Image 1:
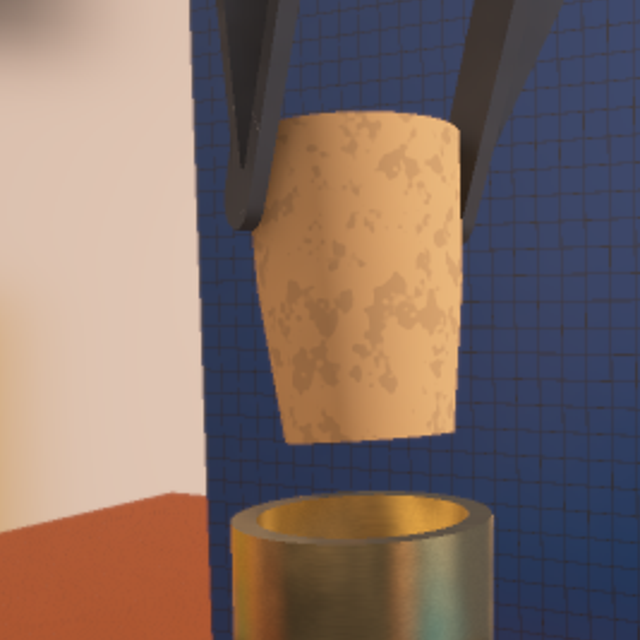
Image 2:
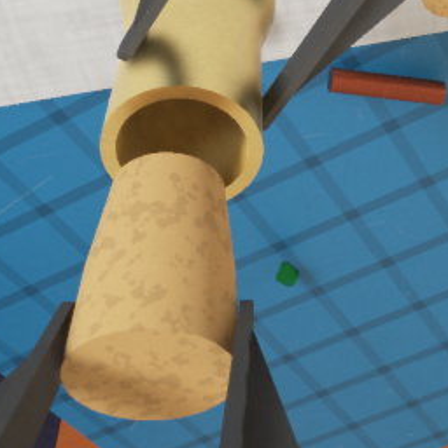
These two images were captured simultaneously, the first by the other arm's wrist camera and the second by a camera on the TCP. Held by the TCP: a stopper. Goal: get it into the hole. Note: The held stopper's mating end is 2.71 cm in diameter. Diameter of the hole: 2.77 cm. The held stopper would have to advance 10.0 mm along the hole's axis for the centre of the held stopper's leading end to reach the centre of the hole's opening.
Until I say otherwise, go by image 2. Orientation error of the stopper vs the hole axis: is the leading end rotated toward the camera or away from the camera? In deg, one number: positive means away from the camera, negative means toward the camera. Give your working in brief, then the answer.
If it were straight, the stopper would be seen about 43° from end-on
It's seen about 49° from end-on
Its rear end leans 49 - 43 = 6° away from the camera, so its leading end points toward the camera
Answer: -6
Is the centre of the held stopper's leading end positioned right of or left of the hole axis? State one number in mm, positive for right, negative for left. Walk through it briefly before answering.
Leading end at [169, 191], hole at [182, 151]
Gap along the axis ≈ 10.0 mm
Pushed straight in, it lands at [172, 158]
Its miss has a component of 8.5 px left
Scale that way ≈ 4.8 px/mm
Offset = 8.5 / 4.8 = 1.8 mm
Answer: -1.8
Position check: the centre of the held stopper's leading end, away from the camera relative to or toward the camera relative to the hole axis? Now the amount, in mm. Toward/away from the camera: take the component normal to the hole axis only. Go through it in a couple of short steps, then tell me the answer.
Image 2: leading end at [169, 191], hole at [182, 151]
Image 1: leading end at [370, 436], hole at [363, 514]
Let g be the gap along the axis, d the offset away from image 2's camera, and s the offset to the right in image 2
s ≈ -1.8 mm
In image 2 it looks 8.2 mm out along the axis: 0.65 g + 0.76 d + 0.01 s = 8.2
In image 1 it looks 10.3 mm out along the axis: 0.98 g + 0.19 d - 0.06 s = 10.3
Solving: g = 10.0 mm, d = 2.3 mm
Answer: away, 2.3 mm
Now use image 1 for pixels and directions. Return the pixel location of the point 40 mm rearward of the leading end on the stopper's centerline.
[352, 138]
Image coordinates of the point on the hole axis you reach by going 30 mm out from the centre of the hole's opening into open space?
[360, 286]
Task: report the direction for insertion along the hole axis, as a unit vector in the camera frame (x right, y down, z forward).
[0.00, 1.00, 0.07]
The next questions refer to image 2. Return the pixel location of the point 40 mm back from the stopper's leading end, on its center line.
[150, 377]
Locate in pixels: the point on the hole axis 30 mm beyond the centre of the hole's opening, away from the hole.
[170, 259]
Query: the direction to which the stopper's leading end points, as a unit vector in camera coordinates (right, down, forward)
[-0.07, -0.63, 0.77]
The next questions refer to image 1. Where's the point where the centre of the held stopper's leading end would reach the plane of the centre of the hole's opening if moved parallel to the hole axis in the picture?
[371, 510]
